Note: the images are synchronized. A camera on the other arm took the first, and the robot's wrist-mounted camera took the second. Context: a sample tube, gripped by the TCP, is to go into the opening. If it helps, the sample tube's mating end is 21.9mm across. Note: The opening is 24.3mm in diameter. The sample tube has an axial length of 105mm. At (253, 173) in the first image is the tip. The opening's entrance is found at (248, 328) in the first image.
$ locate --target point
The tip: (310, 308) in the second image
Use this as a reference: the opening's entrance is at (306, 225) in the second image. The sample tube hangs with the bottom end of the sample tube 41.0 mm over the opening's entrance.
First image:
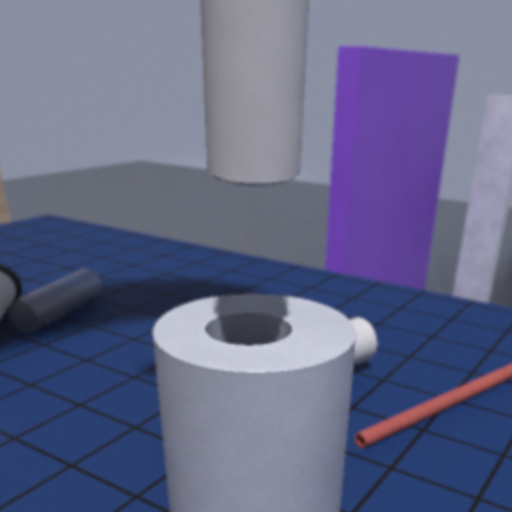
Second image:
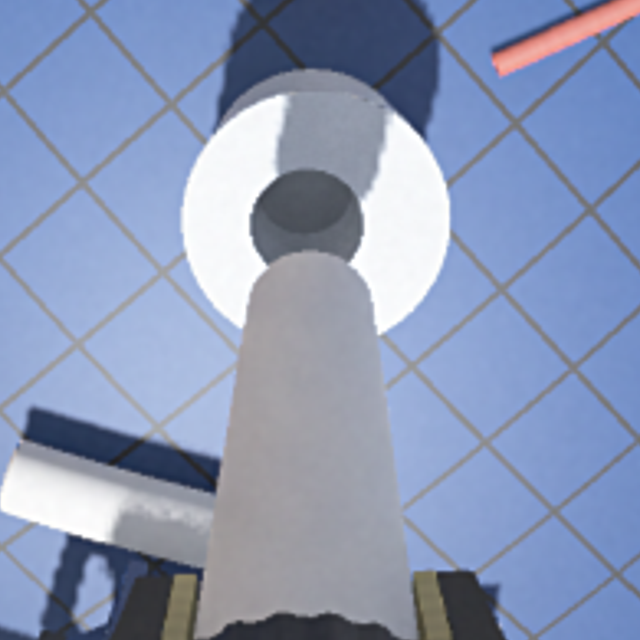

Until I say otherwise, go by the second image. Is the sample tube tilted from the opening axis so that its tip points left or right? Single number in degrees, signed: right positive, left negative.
1
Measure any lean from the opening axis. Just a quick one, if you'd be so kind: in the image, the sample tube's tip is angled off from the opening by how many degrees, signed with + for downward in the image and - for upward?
-7°
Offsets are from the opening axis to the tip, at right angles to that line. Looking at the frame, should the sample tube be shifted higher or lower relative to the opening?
Higher
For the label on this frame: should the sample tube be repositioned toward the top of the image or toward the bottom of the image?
Top
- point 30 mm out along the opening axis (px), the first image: (248, 216)
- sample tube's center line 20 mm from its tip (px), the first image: (254, 76)
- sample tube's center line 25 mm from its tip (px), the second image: (309, 371)
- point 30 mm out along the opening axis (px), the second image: (308, 259)
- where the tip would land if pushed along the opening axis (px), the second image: (307, 253)
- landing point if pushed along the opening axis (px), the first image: (254, 336)
